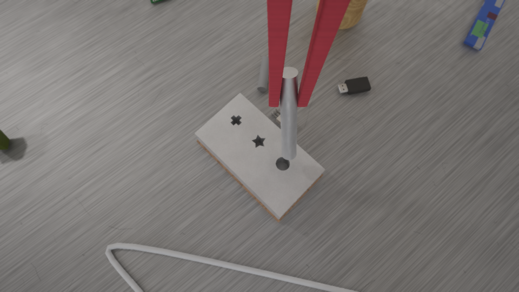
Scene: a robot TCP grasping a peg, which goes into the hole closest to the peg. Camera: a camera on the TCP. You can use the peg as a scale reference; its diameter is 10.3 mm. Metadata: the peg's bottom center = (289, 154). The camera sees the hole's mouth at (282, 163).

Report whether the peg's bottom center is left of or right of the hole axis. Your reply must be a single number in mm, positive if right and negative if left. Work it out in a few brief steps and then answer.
Bottom at (289, 154), hole at (282, 163)
Gap along the axis ≈ 16.2 mm
Pushed straight in, it lands at (287, 160)
Its miss has a component of 3.3 px right
Scale that way ≈ 1.35 px/mm
Offset = 3.3 / 1.35 = 2.4 mm
So: 2.4
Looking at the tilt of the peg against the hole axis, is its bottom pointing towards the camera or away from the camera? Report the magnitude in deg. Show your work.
If it were straight, the peg would be seen about 18° from end-on
It's seen about 39° from end-on
Its tail end leans 39 - 18 = 21° away from the camera, so its bottom points towards the camera
So: towards, 21°
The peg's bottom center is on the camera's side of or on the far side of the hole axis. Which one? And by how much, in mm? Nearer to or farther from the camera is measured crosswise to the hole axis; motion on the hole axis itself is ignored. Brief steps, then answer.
Bottom at (289, 154), hole at (282, 163)
Gap along the axis ≈ 16.2 mm
Pushed straight in, it lands at (287, 160)
Its miss has a component of 4.2 px away from the camera
Scale that way ≈ 1.29 px/mm
Offset = 4.2 / 1.29 = 3.3 mm
So: far side, 3.3 mm
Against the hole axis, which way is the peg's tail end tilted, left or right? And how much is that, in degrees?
left, 10°
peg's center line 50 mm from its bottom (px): (288, 100)
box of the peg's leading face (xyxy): [281, 148, 296, 160]
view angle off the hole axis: 16°
